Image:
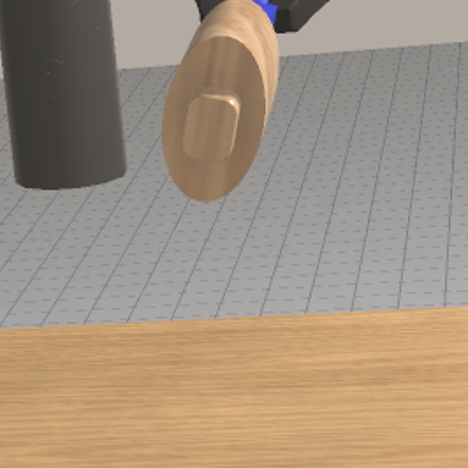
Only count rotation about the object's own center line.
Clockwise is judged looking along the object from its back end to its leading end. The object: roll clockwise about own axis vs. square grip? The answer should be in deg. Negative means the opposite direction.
-16

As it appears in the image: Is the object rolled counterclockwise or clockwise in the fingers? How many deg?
Clockwise, 16°
